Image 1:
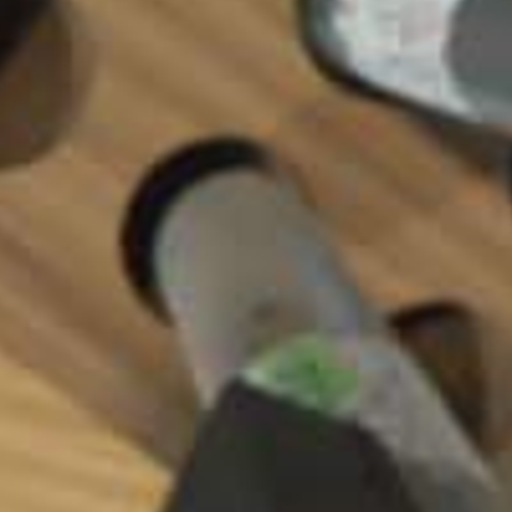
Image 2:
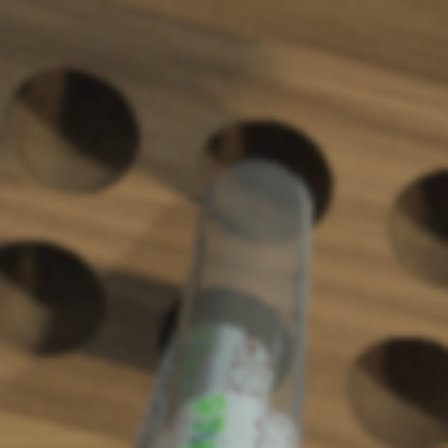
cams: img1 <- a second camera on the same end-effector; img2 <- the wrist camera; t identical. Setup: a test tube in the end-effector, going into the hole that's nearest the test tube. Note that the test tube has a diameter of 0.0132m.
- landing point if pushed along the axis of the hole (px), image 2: (264, 181)
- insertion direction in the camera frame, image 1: [-0.14, -0.30, 0.94]
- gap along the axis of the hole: 7.1 mm
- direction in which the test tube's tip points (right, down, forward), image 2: [-0.01, -0.31, 0.95]
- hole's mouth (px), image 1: (218, 237)
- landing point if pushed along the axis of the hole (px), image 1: (217, 237)
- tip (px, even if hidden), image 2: (255, 211)
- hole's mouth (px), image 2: (264, 181)
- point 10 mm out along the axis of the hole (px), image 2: (250, 223)
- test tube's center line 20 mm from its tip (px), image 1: (266, 309)
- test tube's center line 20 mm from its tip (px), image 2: (247, 289)
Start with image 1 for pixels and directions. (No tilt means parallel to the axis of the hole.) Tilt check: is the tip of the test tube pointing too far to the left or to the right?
right
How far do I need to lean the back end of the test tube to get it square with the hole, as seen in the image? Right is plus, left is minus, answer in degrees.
8°
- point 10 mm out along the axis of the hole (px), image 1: (248, 259)
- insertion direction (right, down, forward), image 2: [0.11, -0.38, 0.92]
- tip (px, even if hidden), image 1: (238, 252)
